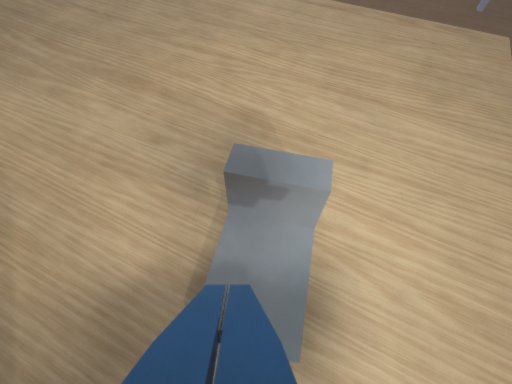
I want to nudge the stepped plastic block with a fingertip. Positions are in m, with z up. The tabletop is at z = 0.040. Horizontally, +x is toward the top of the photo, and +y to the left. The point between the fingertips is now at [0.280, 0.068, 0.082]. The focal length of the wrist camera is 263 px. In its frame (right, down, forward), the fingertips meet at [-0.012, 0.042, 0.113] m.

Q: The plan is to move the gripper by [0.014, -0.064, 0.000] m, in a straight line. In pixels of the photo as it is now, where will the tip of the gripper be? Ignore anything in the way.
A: [368, 259]

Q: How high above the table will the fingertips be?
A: 0.042 m

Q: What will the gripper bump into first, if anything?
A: Nothing
